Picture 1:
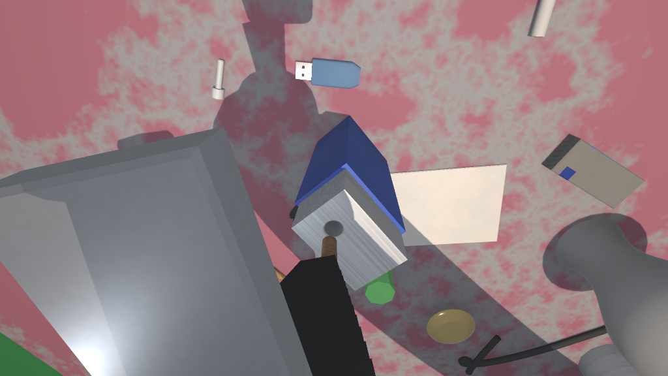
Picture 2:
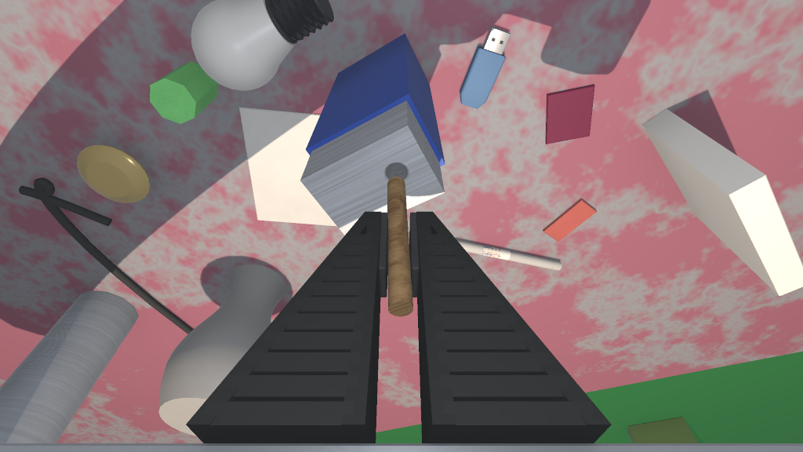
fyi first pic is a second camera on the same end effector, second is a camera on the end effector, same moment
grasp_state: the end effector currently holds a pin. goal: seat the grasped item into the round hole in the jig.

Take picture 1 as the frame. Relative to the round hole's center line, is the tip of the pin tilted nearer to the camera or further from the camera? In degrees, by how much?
Further, 2 degrees

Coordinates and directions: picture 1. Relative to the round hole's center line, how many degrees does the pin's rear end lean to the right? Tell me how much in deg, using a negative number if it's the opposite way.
3
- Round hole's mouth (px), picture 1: (333, 229)
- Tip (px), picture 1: (329, 242)
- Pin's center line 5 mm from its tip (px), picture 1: (329, 249)
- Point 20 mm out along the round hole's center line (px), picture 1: (330, 258)
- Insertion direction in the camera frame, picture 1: [0.06, -0.43, 0.90]
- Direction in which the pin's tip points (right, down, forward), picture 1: [0.01, -0.40, 0.92]
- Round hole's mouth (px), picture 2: (396, 173)
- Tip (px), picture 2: (396, 184)
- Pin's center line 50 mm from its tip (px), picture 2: (400, 303)
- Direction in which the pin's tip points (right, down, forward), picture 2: [-0.03, -0.67, 0.75]
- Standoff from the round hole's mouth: 9.2 mm
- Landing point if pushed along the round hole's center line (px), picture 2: (396, 170)
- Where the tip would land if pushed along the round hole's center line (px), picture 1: (331, 229)
